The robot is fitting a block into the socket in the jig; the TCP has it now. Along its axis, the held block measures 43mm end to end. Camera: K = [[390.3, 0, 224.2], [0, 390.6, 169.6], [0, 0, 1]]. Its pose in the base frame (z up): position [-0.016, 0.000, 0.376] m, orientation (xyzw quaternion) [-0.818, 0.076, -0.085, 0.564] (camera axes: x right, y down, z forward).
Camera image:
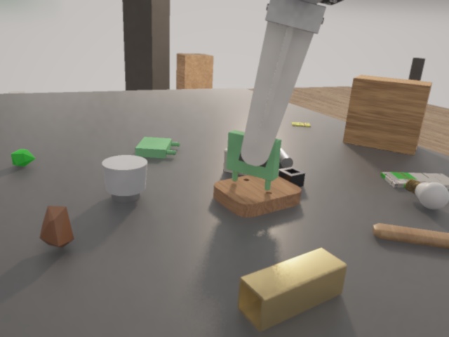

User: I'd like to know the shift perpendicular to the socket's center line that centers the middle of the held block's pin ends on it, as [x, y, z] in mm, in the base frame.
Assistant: [6.3, 1.4, 0.0]

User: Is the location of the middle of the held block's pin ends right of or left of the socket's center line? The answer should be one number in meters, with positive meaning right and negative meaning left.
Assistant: -0.0055

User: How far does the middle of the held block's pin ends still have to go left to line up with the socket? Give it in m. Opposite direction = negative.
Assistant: -0.0055

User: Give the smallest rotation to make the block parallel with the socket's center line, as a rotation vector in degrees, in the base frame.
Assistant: [0, 0, 0]

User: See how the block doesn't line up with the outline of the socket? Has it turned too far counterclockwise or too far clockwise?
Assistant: counterclockwise

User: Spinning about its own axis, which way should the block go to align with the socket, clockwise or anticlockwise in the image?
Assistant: It should go clockwise.

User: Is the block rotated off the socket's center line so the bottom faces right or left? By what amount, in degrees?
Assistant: right, 0.4°

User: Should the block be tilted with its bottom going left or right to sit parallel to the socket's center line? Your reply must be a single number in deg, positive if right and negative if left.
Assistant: -0.4

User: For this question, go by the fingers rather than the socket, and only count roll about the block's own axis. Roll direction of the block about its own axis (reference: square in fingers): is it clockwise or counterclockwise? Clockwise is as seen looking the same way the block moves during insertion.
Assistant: clockwise

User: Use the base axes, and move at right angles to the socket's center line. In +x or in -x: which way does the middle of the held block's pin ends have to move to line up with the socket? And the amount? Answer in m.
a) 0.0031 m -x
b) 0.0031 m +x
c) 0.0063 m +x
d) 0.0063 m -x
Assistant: c

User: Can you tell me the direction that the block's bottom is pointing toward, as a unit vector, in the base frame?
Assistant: [0.01, 0.00, -1.00]

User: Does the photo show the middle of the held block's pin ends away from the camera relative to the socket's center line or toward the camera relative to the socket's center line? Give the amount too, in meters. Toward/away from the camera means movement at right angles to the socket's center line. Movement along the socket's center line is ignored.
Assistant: toward, 0.0033 m

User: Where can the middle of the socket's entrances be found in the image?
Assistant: (257, 186)

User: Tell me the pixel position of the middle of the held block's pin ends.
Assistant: (250, 185)

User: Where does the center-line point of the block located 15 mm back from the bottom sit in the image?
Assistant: (251, 168)

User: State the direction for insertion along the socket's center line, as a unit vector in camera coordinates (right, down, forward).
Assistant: [-0.05, 0.94, 0.35]

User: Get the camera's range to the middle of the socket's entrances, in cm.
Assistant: 33.2 cm

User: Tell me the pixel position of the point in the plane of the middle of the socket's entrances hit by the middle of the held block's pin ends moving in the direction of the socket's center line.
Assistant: (250, 187)

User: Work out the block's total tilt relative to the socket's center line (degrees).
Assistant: 0.5°
